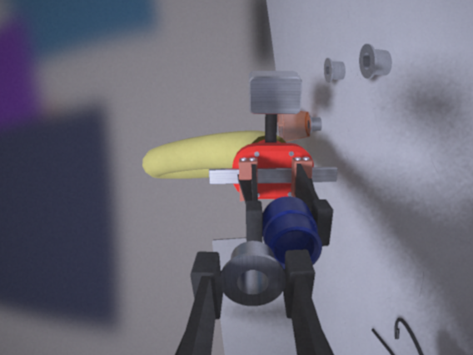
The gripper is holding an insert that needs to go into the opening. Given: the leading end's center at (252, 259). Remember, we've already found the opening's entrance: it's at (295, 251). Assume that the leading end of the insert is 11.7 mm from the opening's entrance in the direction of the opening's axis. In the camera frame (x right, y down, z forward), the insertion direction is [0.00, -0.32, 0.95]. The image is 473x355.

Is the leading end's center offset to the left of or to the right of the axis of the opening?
Left
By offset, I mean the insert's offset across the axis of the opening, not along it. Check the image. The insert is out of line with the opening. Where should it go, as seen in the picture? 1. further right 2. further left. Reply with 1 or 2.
1
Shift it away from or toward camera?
Away
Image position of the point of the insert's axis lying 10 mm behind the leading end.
(252, 271)
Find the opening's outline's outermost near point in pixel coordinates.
(293, 233)
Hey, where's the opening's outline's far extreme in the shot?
(296, 267)
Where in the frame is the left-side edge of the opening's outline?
(274, 254)
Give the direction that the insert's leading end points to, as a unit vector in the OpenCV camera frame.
[0.00, -0.31, 0.95]
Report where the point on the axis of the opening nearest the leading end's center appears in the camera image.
(298, 263)
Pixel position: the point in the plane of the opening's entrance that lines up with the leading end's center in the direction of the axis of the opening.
(252, 247)
